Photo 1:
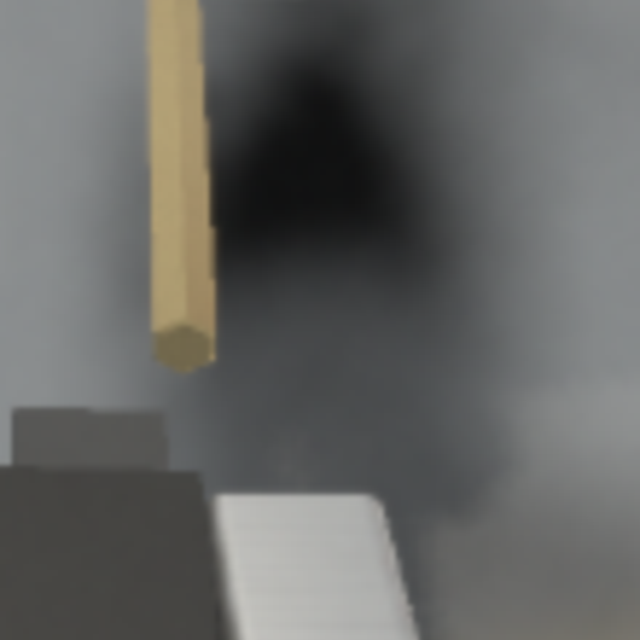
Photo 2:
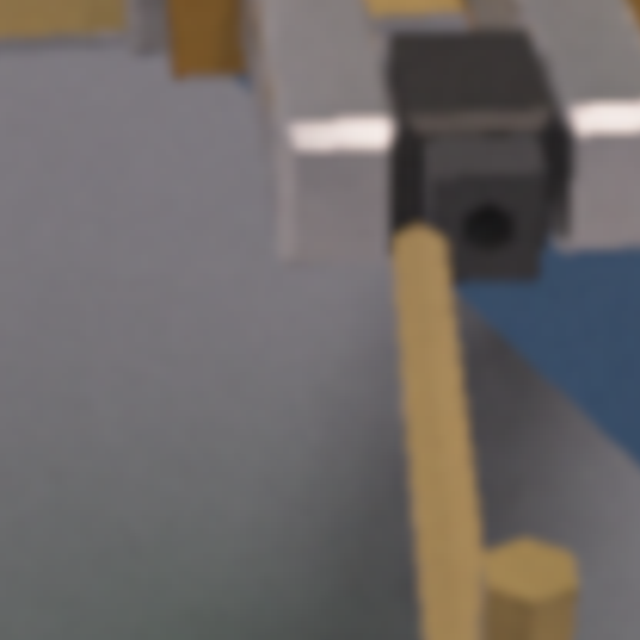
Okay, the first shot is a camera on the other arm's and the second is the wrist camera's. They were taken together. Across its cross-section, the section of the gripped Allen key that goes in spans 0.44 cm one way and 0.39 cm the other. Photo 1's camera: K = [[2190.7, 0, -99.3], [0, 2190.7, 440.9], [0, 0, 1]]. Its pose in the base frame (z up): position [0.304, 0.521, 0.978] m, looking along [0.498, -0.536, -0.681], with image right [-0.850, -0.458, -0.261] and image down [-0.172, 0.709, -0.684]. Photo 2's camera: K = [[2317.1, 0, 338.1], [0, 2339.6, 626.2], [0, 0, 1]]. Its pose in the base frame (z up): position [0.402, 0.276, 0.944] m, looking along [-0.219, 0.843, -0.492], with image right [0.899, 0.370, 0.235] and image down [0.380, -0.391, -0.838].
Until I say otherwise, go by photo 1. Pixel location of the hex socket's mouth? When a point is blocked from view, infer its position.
(84, 471)
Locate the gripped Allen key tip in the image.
(184, 348)
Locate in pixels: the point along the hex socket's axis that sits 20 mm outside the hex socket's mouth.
(77, 285)
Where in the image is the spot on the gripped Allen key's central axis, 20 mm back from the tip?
(178, 177)
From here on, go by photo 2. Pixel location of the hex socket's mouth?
(487, 229)
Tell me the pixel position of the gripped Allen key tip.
(417, 250)
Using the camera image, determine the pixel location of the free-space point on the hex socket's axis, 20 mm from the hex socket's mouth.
(518, 366)
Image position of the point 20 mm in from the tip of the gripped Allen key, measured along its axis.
(432, 394)
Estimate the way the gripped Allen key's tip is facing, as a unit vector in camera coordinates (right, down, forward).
[-0.02, -0.61, 0.79]
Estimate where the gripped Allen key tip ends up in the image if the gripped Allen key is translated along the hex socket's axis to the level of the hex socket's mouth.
(408, 195)
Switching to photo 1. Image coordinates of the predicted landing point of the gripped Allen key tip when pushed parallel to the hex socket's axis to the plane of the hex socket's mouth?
(193, 432)
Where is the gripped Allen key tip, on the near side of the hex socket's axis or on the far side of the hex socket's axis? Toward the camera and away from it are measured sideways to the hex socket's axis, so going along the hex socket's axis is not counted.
near side
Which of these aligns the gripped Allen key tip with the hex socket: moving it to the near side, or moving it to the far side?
far side
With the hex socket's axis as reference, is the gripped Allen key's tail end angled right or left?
right
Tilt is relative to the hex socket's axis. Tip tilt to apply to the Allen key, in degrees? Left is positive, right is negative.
-2°
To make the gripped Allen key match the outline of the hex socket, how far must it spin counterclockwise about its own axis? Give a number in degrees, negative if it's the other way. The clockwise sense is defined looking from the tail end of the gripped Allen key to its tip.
2
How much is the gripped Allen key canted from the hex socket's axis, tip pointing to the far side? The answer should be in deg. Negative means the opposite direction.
1
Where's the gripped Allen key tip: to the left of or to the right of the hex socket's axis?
right
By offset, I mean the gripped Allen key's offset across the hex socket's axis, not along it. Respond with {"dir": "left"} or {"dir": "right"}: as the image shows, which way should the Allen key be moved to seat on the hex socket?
{"dir": "left"}
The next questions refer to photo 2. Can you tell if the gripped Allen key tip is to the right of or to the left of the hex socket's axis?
left
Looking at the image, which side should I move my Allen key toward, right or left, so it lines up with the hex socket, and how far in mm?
Right, 5.5 mm
